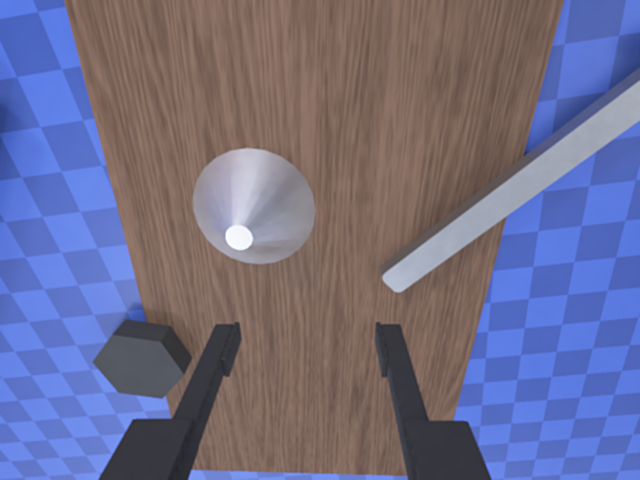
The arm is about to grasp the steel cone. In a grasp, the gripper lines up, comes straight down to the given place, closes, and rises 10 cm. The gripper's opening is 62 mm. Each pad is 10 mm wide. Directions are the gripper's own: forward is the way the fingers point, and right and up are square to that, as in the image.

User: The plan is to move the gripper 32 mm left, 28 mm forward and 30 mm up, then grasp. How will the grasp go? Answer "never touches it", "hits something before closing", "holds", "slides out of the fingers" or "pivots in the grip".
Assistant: slides out of the fingers

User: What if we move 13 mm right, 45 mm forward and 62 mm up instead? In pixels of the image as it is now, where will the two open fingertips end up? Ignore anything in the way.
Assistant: [271, 173] and [395, 171]
